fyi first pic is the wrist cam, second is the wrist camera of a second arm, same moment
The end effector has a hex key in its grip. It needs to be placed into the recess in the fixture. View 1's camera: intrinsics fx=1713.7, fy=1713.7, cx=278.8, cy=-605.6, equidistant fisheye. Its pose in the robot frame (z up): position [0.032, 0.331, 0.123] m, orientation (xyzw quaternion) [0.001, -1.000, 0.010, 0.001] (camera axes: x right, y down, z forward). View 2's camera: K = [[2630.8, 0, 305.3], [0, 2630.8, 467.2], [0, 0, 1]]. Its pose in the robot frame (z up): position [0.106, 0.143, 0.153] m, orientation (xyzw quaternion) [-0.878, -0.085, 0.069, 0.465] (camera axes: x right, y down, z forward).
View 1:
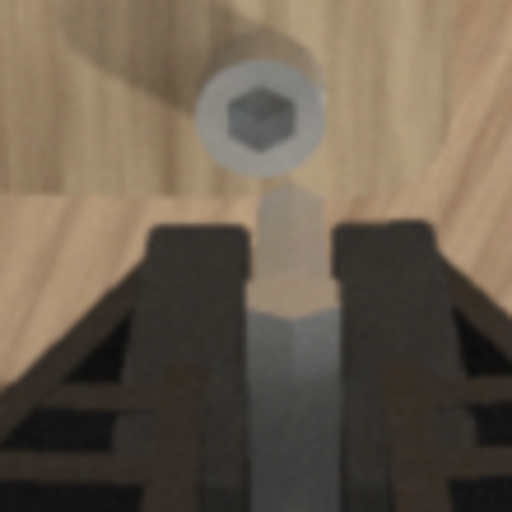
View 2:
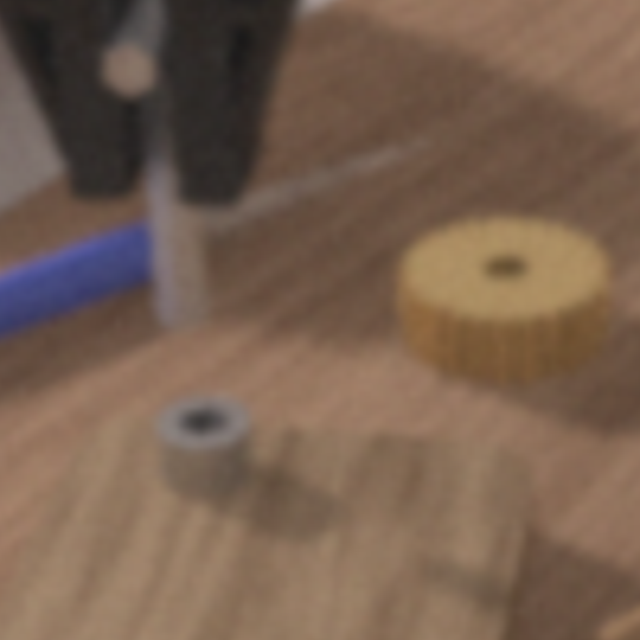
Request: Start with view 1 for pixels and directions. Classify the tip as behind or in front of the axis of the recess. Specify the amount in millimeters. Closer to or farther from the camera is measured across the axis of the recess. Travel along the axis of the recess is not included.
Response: 3 mm behind
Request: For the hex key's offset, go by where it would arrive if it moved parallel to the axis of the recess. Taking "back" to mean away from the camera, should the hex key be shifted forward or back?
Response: forward
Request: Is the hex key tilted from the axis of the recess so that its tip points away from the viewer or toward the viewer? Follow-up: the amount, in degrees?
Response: 0°
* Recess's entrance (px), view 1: (261, 119)
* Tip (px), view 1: (290, 212)
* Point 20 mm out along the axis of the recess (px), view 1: (258, 223)
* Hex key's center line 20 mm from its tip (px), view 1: (292, 337)
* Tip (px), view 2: (183, 320)
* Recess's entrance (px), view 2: (203, 421)
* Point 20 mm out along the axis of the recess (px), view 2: (192, 270)
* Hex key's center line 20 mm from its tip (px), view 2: (171, 163)
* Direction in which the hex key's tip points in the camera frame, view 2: [0.04, 0.83, 0.56]
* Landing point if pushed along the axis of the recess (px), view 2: (190, 405)
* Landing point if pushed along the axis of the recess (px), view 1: (289, 153)
